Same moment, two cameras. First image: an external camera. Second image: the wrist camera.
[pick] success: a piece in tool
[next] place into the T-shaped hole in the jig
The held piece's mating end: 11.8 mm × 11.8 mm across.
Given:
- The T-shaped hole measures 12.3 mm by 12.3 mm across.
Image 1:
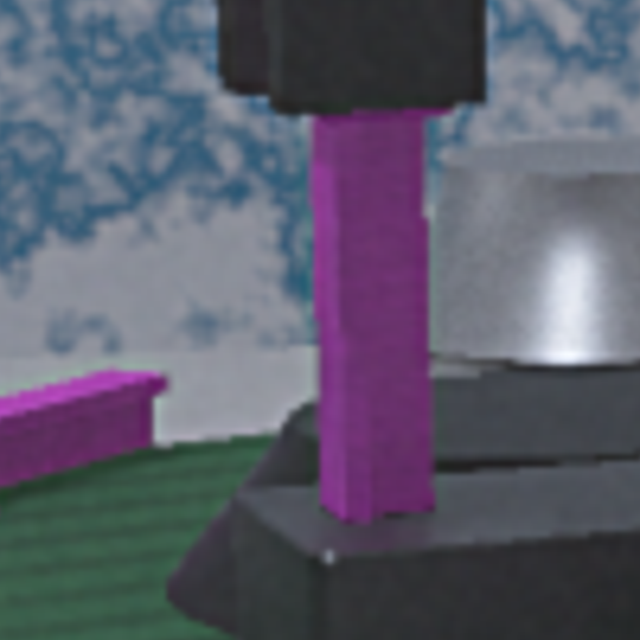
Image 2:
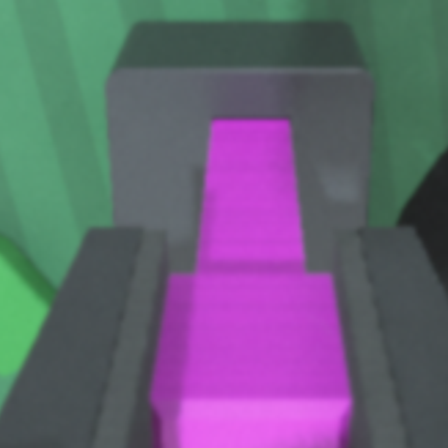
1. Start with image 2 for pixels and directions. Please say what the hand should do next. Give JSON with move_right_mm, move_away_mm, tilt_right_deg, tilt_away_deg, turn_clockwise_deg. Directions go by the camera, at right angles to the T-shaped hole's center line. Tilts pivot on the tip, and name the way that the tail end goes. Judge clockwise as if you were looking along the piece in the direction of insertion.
{"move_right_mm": 0.0, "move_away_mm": 0.0, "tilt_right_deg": 0, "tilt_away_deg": 0, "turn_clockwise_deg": 0}
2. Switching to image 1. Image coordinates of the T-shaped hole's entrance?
(380, 510)
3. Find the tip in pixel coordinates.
(380, 509)
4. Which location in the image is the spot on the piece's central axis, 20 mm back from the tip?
(376, 345)
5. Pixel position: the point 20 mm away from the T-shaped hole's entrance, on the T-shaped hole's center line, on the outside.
(376, 346)
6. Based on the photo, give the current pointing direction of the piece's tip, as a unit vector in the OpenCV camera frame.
[0.04, 0.98, 0.18]
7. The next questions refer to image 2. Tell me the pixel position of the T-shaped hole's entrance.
(250, 153)
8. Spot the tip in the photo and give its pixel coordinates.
(250, 154)
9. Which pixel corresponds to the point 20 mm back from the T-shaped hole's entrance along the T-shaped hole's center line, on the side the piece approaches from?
(251, 213)
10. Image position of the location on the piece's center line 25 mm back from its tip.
(250, 231)
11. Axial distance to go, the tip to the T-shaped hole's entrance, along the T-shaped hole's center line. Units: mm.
0.2 mm
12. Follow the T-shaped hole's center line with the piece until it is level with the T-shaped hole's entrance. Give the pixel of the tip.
(250, 153)
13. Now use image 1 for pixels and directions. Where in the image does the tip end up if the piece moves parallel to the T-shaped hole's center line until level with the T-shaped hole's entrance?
(380, 510)
